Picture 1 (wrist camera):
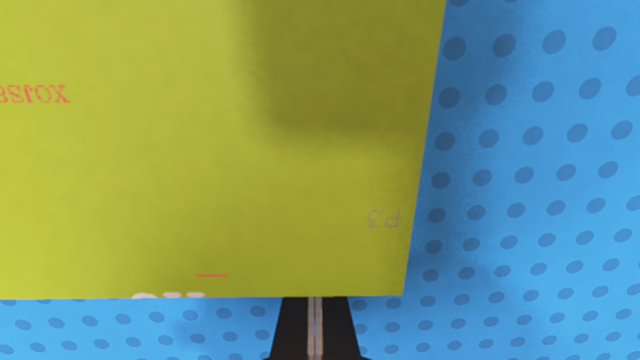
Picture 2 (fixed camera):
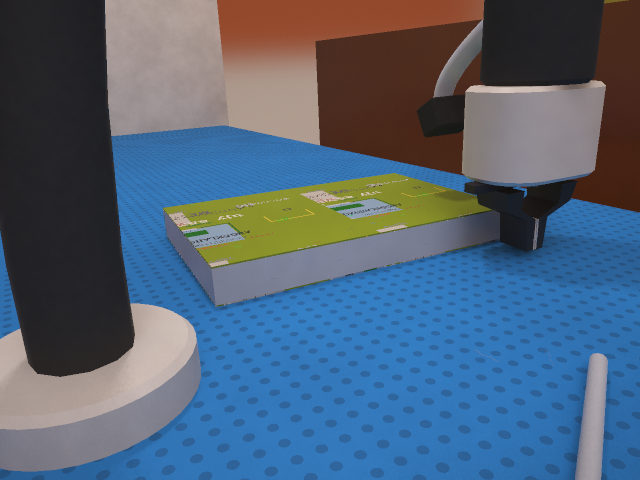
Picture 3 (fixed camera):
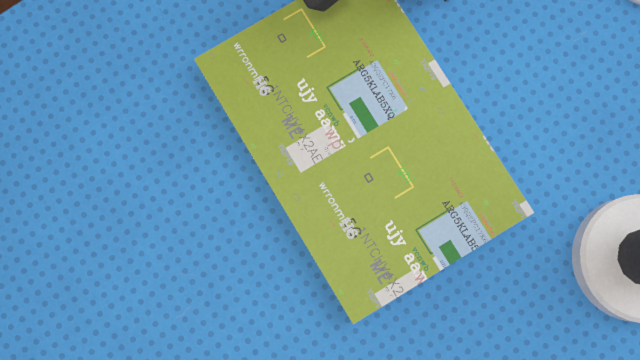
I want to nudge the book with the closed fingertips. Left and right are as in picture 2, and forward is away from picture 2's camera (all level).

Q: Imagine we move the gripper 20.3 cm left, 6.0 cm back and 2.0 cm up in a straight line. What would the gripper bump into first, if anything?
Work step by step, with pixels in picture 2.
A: Path of the gripper's tip: [520, 244] to [196, 261]
Height above the table: 0.5 cm to 2.5 cm
After 8.1 cm, a finger hits the book at [401, 228].
Answer: The book
